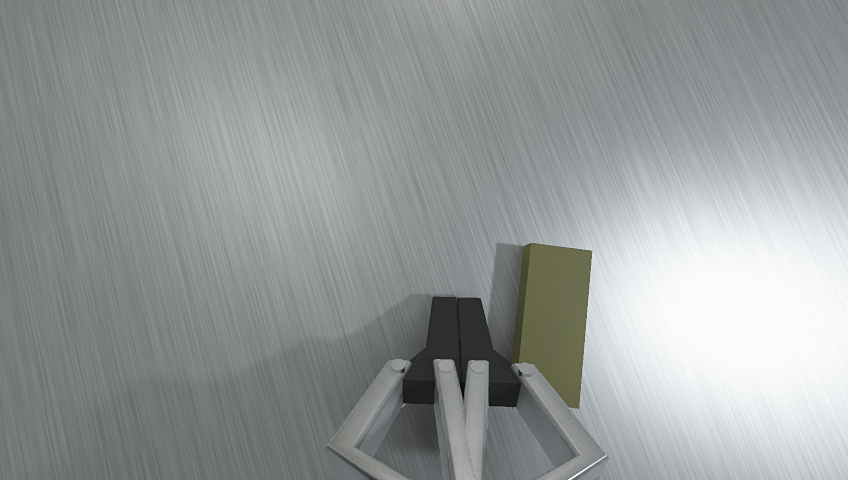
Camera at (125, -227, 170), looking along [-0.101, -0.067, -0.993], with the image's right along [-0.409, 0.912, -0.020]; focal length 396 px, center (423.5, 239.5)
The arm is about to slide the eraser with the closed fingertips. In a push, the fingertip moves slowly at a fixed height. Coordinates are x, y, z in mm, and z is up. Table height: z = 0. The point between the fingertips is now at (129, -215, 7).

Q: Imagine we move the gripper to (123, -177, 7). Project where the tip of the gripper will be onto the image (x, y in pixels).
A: (549, 335)

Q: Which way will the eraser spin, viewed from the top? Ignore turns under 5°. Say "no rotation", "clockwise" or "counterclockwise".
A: counterclockwise
